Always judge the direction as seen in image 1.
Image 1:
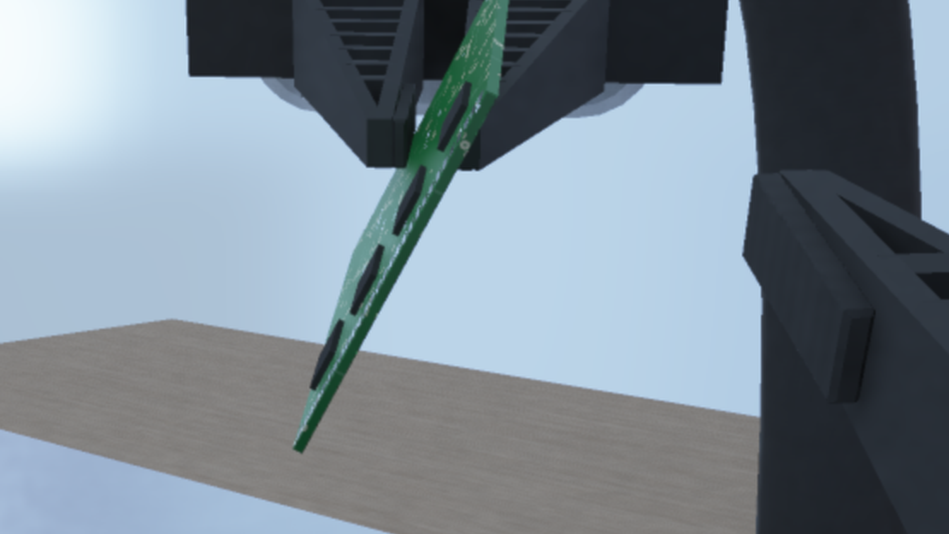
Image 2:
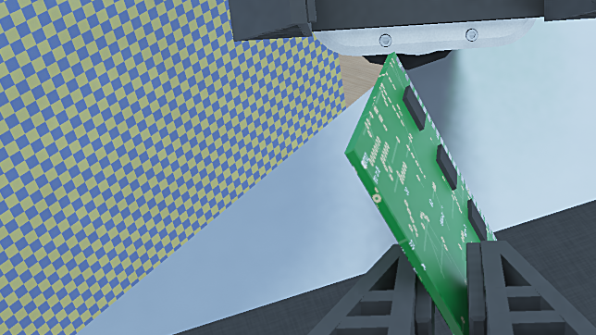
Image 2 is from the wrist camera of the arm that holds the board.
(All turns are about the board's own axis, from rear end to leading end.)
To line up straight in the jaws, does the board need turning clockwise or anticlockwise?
anticlockwise
